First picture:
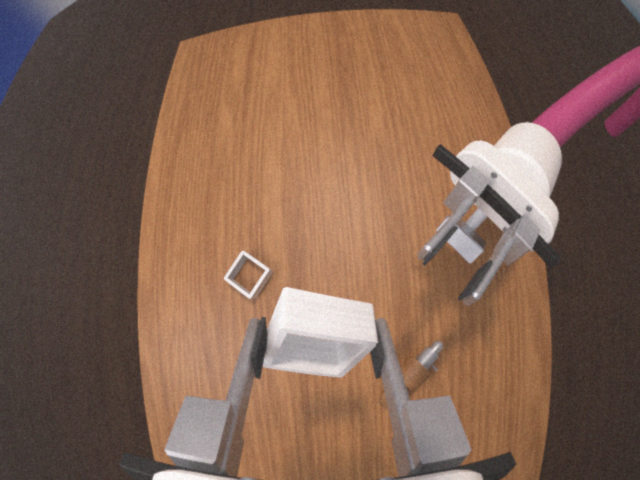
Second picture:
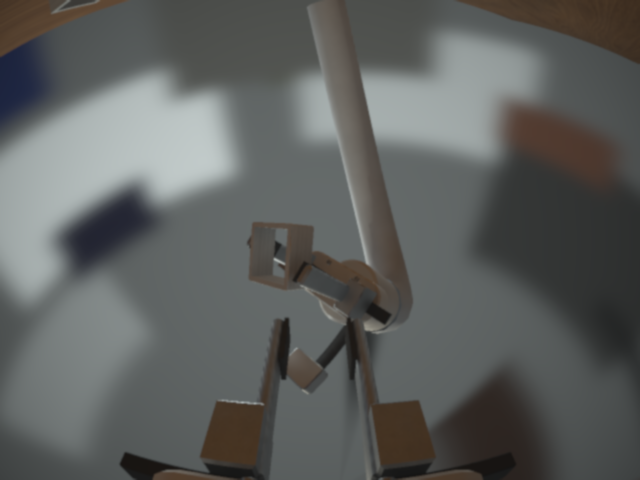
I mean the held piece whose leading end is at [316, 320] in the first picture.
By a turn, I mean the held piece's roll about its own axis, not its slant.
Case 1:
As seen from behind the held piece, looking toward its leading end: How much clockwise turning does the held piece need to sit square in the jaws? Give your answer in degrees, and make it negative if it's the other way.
-18

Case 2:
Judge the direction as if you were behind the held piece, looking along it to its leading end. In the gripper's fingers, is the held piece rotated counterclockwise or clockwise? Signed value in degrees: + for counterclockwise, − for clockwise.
-18

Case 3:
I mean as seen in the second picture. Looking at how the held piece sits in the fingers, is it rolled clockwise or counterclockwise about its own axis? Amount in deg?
18° counterclockwise
